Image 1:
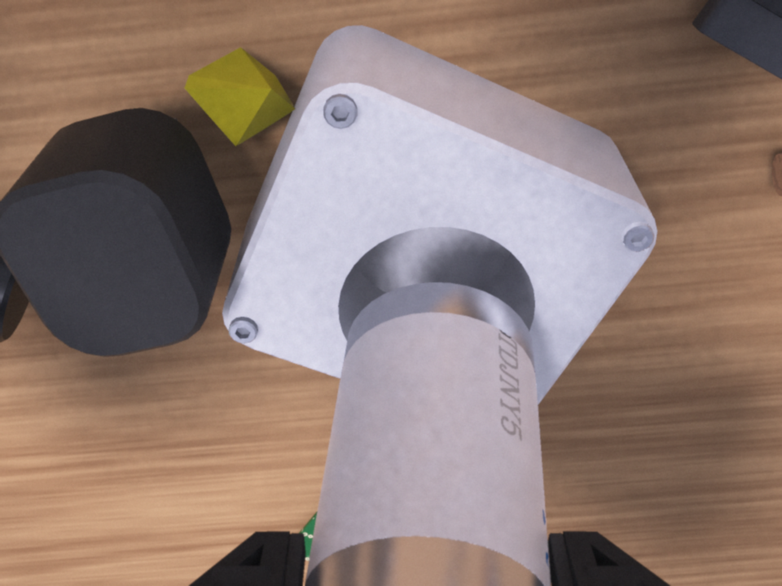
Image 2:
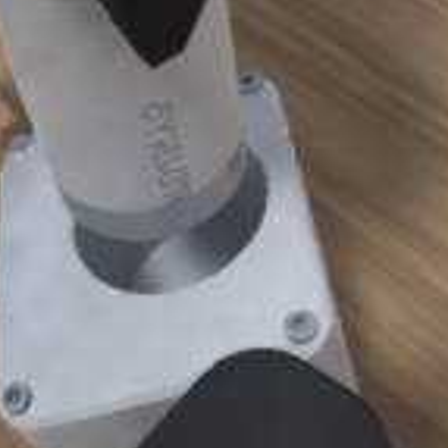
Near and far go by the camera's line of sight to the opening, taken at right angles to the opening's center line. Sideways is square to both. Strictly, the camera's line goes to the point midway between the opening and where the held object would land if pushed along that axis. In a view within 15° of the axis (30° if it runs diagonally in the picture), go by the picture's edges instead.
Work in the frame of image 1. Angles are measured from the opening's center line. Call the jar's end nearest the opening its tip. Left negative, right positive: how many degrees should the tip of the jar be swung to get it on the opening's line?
-5°
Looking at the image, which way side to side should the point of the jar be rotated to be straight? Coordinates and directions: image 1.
Left
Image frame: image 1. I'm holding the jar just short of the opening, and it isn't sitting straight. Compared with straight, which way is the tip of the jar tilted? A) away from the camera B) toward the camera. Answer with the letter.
B
